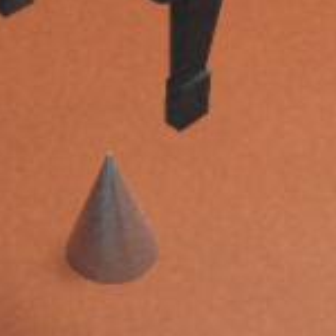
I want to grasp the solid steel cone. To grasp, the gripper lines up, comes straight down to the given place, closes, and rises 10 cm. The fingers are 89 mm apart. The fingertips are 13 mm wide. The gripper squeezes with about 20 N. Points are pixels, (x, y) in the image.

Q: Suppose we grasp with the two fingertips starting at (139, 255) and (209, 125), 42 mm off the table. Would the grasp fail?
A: Yes.
